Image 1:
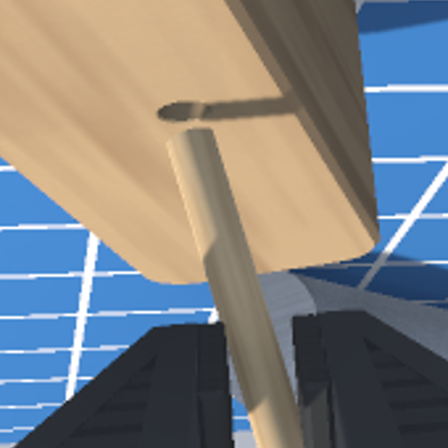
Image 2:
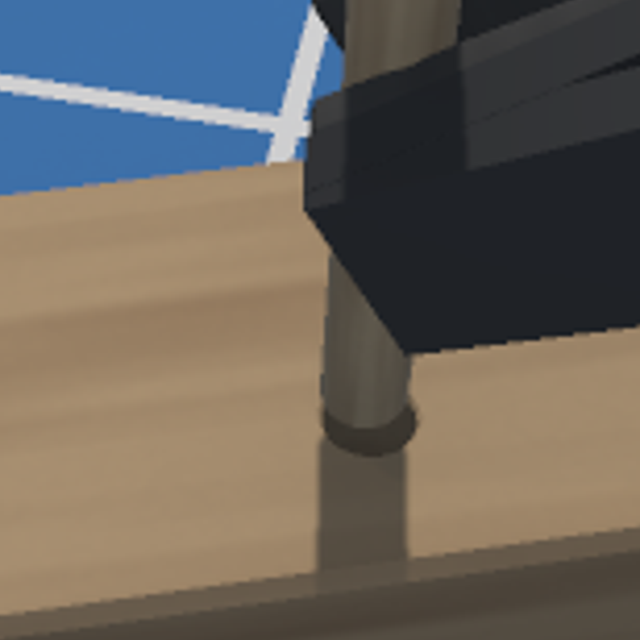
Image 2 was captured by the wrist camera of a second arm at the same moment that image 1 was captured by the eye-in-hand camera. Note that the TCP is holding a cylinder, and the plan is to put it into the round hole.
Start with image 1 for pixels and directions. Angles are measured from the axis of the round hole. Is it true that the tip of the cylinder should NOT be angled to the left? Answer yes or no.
yes
